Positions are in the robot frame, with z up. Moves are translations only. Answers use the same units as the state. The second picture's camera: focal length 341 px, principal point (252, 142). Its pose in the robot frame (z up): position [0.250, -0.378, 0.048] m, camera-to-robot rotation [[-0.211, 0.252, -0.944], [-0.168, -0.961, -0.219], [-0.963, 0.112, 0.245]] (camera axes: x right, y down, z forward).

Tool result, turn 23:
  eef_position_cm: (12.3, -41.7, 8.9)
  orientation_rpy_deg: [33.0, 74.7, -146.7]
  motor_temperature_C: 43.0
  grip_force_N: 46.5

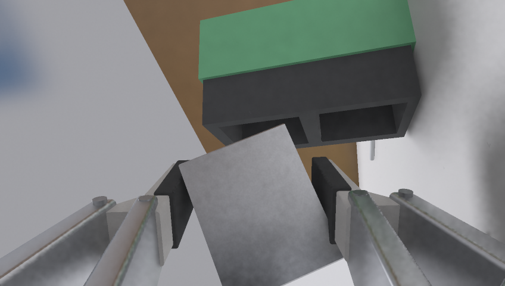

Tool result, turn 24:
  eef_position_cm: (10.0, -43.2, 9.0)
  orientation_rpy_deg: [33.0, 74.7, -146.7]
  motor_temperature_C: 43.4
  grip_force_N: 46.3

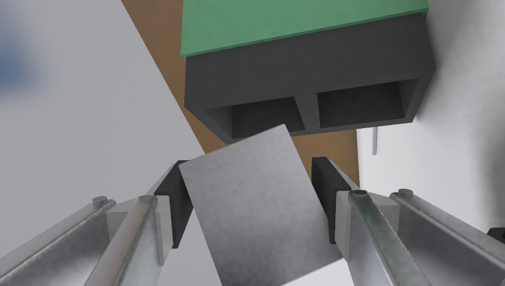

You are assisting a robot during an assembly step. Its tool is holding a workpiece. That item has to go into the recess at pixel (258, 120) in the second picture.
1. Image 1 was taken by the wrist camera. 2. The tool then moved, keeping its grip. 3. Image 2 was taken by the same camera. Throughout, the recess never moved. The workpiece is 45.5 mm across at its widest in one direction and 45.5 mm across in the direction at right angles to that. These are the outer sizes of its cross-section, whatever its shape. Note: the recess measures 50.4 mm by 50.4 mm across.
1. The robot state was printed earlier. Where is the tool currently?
(10.0, -43.2, 9.0)
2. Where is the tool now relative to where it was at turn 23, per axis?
(-2.3, -1.5, 0.1)
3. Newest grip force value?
46.3 N
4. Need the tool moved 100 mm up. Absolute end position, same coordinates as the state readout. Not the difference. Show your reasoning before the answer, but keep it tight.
Now at (10.0, -43.2, 9.0)
Move by (0.0, 0.0, 10.0)
x: 10.0 + 0.0 = 10.0
y: -43.2 + 0.0 = -43.2
z: 9.0 + 10.0 = 19.0
=> (10.0, -43.2, 19.0)
